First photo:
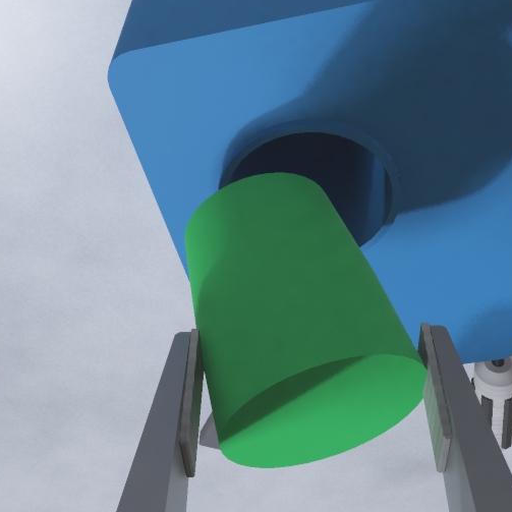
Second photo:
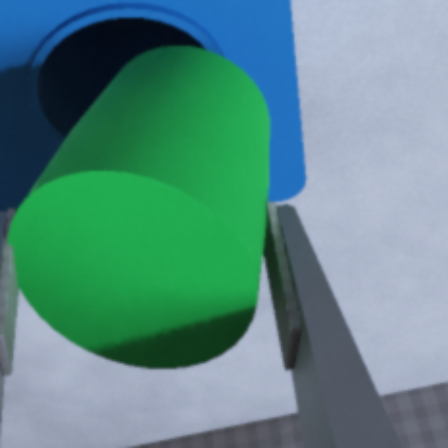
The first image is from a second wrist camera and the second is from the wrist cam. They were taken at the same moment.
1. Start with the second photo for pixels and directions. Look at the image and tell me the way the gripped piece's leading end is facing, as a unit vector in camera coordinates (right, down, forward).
[0.29, -0.49, 0.82]

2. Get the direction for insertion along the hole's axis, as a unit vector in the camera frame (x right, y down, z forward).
[0.01, -0.65, 0.76]

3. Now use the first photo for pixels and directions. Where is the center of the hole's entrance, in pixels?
(309, 201)

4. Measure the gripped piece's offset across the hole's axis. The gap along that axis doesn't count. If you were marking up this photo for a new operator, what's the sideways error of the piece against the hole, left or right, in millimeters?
Left, 10.0 mm

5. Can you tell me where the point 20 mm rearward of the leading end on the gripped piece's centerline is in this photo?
(288, 311)

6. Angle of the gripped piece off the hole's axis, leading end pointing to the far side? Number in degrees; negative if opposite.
-10.0

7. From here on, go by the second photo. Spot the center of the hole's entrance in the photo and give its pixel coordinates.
(127, 90)

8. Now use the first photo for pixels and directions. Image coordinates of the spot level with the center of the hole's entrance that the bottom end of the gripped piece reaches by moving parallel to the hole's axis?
(258, 201)

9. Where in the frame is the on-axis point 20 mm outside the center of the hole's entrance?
(313, 272)

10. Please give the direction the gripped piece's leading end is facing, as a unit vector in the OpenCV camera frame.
[-0.27, -0.74, 0.62]

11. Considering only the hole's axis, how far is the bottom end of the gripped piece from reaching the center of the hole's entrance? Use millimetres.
7.5 mm

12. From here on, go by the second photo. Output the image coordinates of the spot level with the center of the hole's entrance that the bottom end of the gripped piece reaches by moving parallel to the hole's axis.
(183, 90)

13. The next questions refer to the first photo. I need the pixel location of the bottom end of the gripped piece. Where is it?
(258, 226)

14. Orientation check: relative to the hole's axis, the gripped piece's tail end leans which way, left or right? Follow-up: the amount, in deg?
right, 16.1 degrees

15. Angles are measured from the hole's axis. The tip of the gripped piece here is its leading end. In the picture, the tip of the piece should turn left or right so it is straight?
right

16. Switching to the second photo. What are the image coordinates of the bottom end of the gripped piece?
(186, 118)

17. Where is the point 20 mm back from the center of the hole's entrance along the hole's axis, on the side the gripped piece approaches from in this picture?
(131, 171)
